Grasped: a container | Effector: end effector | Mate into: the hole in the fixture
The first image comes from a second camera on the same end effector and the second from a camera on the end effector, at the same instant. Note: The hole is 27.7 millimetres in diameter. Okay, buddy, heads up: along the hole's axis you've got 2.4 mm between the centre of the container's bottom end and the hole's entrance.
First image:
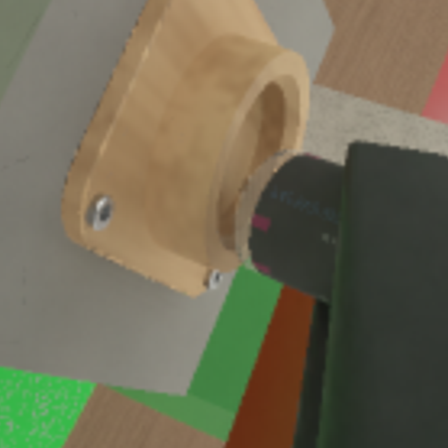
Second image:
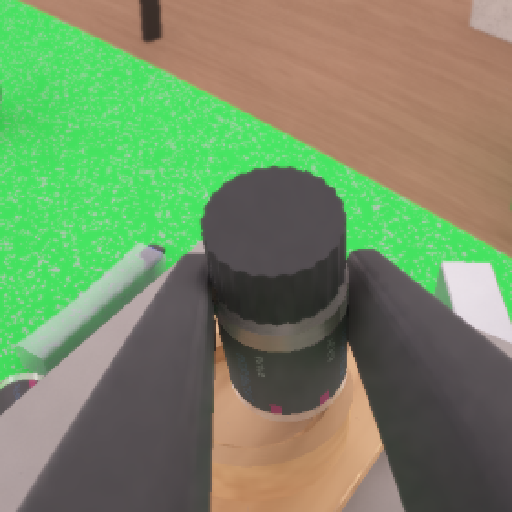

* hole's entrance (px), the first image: (261, 163)
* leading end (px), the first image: (266, 206)
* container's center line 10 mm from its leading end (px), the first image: (313, 225)
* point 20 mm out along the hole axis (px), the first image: (370, 200)
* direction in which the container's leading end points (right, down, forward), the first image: [-0.81, -0.20, 0.55]
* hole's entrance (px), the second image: (250, 383)
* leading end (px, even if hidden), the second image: (288, 374)
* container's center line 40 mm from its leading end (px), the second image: (275, 240)
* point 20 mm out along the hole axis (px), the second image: (248, 305)
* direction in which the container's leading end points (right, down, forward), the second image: [0.04, 0.58, 0.82]
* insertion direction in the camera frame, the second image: [-0.03, 0.76, 0.65]
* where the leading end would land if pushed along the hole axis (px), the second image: (288, 382)
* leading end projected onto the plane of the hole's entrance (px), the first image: (254, 202)

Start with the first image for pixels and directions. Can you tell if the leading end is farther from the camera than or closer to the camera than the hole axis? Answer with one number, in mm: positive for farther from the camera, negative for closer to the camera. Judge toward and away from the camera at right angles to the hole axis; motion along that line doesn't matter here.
3.2

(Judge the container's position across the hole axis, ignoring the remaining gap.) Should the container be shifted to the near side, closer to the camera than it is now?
Yes

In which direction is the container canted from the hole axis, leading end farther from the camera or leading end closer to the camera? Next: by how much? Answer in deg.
farther, 14.4 degrees

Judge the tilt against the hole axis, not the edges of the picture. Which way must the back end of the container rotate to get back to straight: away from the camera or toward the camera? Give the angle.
Away from the camera, 14.4°

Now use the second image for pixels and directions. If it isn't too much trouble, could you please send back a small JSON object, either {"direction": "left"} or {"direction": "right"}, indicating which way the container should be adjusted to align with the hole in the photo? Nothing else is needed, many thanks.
{"direction": "left"}

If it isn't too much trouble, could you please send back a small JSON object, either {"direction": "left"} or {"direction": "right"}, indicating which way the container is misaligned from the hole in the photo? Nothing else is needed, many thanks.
{"direction": "right"}

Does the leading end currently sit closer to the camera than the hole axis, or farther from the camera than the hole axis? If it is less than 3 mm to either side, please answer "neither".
neither
